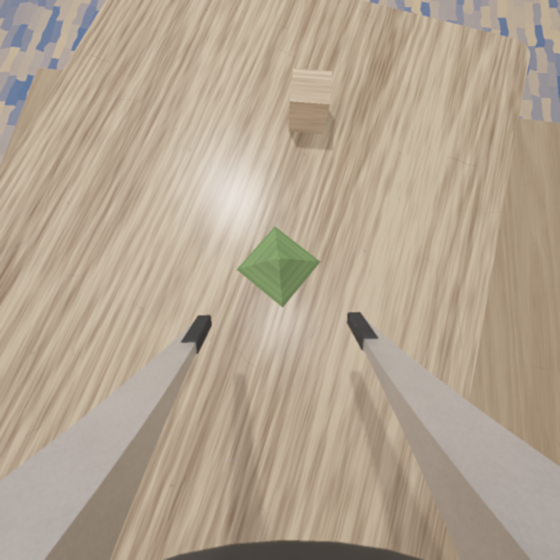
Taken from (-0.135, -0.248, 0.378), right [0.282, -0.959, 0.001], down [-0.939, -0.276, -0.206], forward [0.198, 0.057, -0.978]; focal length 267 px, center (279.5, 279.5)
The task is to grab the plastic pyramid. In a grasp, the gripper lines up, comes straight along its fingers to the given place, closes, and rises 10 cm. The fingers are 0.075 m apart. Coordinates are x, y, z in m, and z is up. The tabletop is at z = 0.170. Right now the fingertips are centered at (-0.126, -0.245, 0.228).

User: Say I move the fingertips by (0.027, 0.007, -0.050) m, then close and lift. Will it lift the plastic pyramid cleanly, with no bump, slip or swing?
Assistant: No
